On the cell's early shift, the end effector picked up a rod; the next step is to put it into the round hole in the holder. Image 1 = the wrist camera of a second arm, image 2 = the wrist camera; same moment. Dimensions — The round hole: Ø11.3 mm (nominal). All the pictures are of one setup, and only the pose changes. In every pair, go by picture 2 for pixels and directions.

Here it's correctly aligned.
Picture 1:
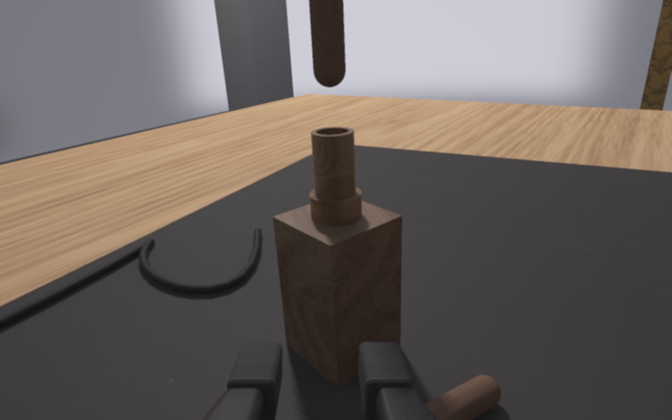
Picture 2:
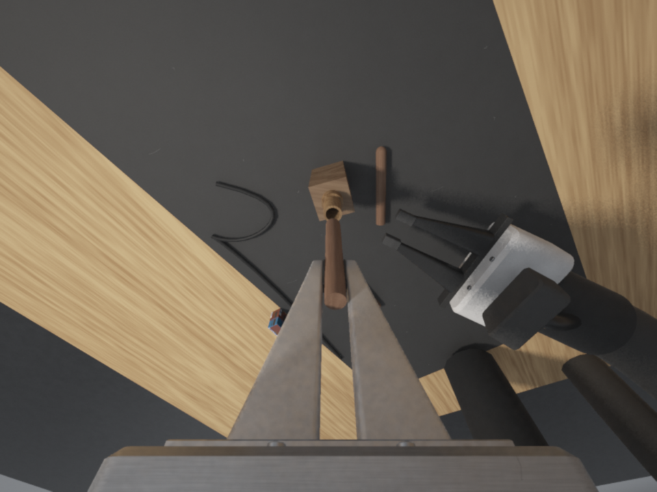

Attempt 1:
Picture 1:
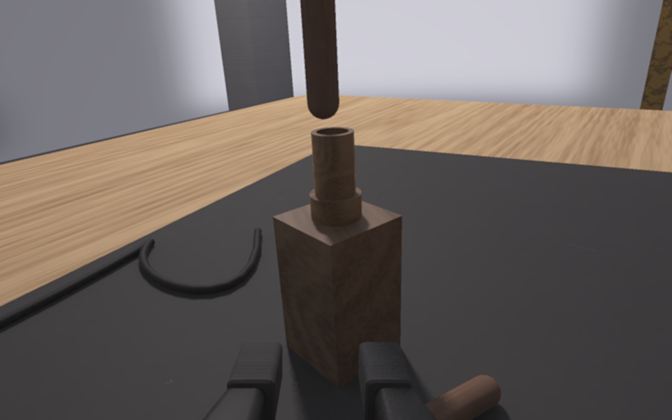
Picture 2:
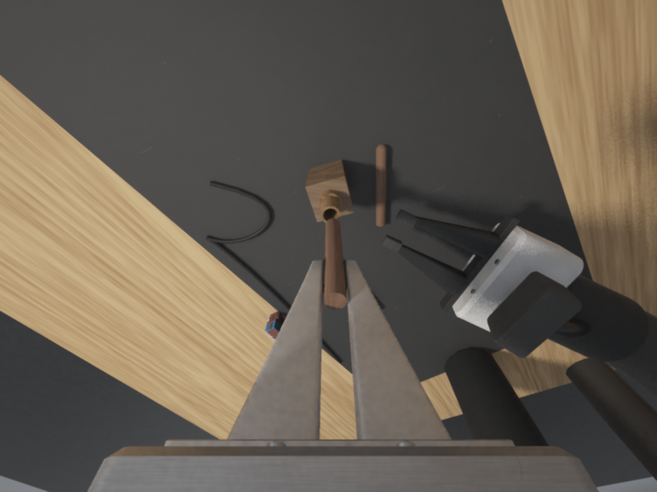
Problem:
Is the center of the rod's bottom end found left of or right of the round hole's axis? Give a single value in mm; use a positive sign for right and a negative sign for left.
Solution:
+2
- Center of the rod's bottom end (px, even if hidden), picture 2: [332, 222]
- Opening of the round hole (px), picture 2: [330, 215]

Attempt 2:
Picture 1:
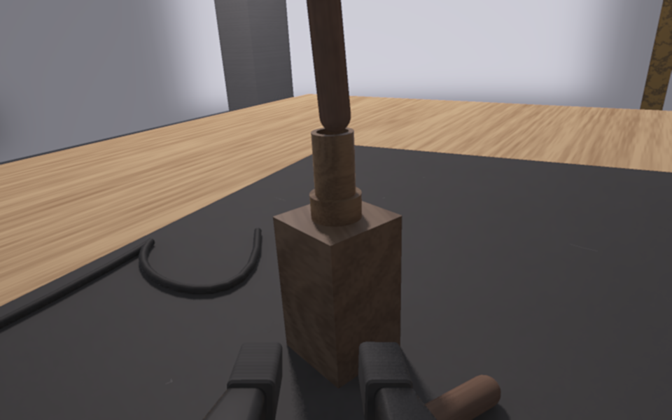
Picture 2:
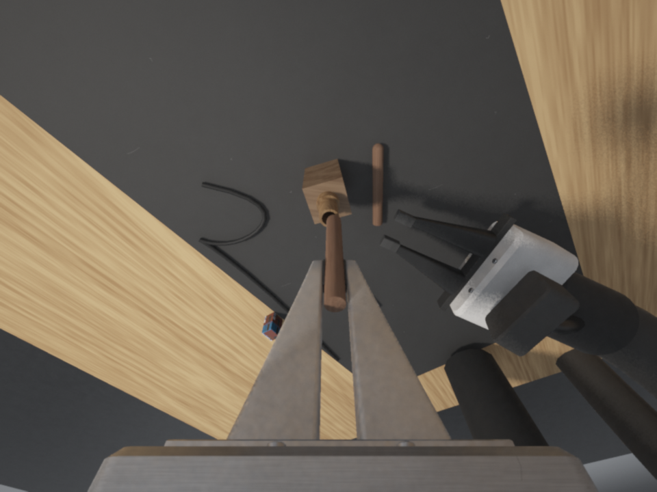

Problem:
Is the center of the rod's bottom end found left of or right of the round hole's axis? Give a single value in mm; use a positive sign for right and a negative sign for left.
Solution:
+3
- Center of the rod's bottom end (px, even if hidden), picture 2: [333, 218]
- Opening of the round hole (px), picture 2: [329, 218]

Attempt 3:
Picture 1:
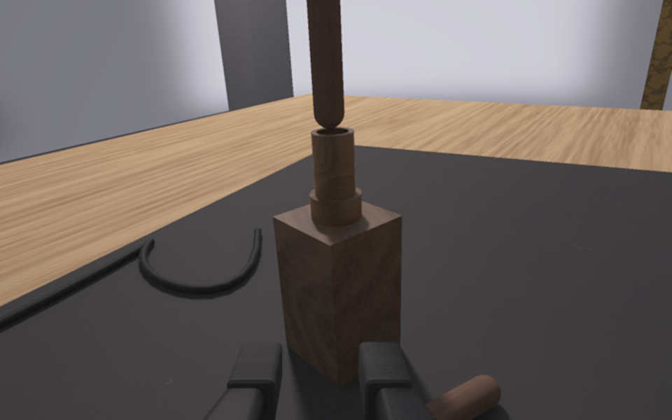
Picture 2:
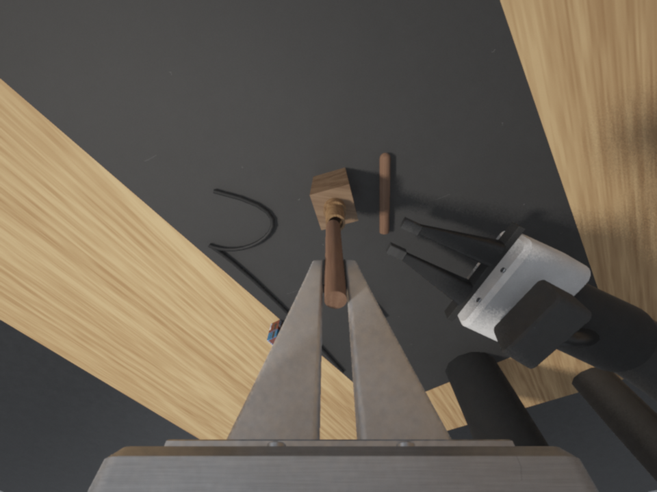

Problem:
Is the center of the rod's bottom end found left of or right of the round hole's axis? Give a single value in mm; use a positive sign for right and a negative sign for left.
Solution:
-2
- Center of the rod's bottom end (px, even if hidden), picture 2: [332, 224]
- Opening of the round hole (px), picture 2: [335, 223]
